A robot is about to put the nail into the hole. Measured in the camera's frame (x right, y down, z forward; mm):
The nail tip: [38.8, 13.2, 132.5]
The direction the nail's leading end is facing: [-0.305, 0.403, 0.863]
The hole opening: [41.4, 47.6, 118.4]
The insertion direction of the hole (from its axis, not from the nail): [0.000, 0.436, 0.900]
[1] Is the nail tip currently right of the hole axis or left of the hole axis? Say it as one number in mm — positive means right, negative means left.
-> -2.6

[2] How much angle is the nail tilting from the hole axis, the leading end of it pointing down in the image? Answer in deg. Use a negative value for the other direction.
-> -1

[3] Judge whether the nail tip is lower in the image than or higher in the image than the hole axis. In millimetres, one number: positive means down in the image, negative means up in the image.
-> -37.1

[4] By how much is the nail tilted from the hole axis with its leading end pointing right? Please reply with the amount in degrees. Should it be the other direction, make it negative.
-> -18
